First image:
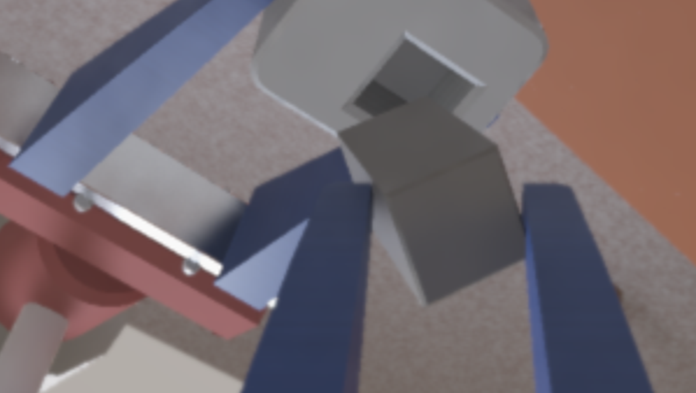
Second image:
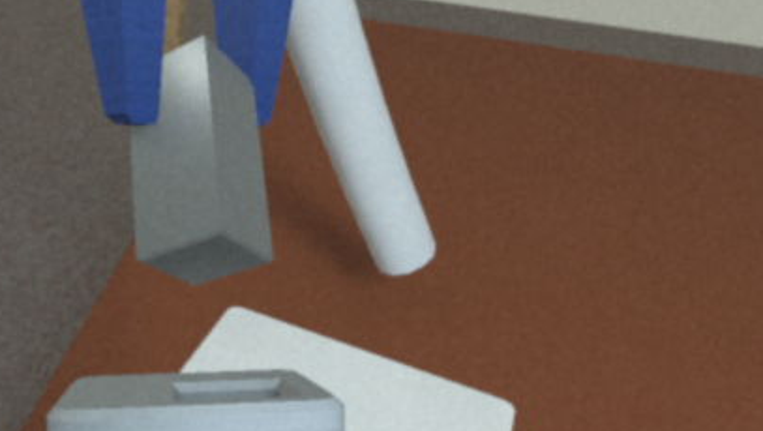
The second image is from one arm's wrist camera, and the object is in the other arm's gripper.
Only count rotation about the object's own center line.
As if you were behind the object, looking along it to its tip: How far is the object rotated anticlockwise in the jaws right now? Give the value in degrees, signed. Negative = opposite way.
19.1
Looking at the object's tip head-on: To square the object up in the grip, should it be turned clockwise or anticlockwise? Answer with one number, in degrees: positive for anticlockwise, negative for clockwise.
19.1
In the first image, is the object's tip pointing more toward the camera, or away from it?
away
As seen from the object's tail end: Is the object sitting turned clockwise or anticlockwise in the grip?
anticlockwise
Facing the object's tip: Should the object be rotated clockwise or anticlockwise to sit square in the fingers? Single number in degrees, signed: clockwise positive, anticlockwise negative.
-19.1
